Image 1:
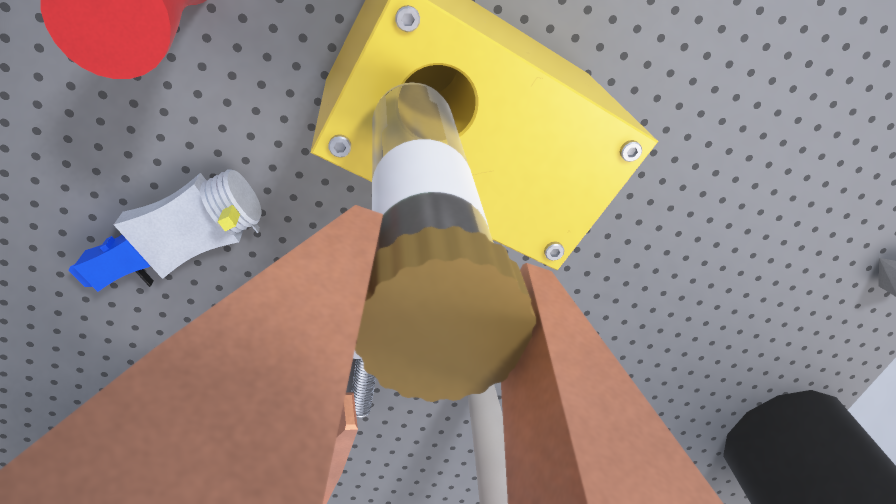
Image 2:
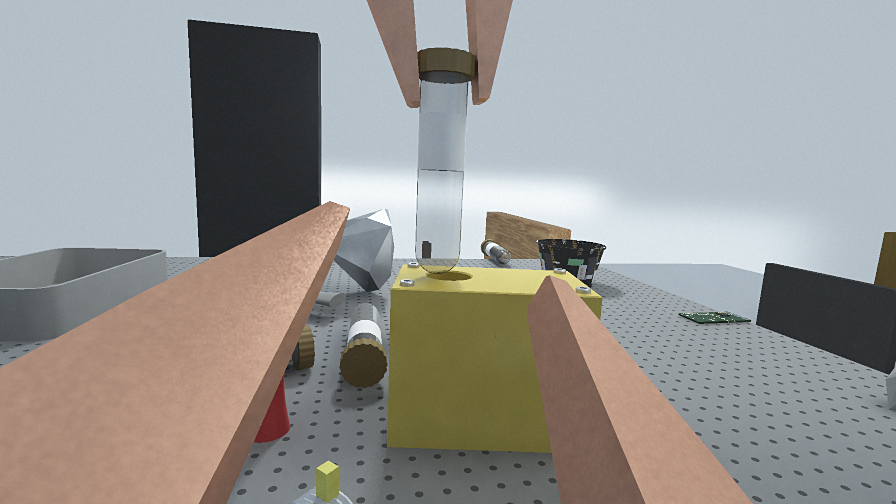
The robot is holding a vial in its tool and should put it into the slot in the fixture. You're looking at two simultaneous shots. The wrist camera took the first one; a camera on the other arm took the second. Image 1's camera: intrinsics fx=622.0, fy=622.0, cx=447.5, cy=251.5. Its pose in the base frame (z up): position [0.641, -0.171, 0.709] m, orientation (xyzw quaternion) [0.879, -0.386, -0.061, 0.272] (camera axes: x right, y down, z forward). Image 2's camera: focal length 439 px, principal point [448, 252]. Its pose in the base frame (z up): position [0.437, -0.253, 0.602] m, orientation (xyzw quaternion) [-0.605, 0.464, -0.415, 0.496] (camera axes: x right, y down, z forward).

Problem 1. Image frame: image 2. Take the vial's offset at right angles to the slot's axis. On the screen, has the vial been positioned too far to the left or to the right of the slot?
It has been positioned too far to the left.
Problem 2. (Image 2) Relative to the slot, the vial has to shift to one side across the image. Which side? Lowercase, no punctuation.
right
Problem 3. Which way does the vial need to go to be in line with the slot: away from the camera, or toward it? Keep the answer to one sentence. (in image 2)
It needs to go away from the camera.
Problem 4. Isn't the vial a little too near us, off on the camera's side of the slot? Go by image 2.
Yes
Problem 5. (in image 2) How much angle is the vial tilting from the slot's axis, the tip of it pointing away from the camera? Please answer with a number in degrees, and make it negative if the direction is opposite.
0
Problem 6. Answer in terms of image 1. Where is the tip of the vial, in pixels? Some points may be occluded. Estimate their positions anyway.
[410, 111]
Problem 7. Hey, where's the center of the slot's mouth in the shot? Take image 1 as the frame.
[437, 105]
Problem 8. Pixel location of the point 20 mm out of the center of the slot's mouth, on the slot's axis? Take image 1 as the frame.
[445, 135]
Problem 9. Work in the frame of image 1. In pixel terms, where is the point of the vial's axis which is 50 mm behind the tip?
[425, 207]
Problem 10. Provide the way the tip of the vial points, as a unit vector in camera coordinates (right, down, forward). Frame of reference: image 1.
[-0.10, -0.53, 0.84]
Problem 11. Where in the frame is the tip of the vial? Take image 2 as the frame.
[436, 273]
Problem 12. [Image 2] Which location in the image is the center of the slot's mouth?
[449, 275]
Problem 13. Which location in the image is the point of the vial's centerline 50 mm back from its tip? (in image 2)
[441, 149]
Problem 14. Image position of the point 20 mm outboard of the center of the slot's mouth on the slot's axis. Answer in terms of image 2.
[451, 228]
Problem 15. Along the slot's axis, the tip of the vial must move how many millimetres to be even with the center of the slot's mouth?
1 mm
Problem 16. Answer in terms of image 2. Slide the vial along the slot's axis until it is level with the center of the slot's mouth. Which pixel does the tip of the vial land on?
[436, 276]
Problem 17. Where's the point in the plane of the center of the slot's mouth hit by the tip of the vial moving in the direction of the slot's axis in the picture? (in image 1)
[410, 109]
